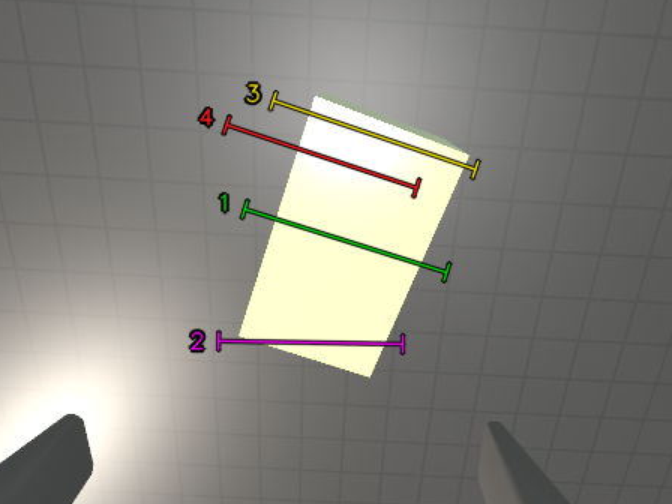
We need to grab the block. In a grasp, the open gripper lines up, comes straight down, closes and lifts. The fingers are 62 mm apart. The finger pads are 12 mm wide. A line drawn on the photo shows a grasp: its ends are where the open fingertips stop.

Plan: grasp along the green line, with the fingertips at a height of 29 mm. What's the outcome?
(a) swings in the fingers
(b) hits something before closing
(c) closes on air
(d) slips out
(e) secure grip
e
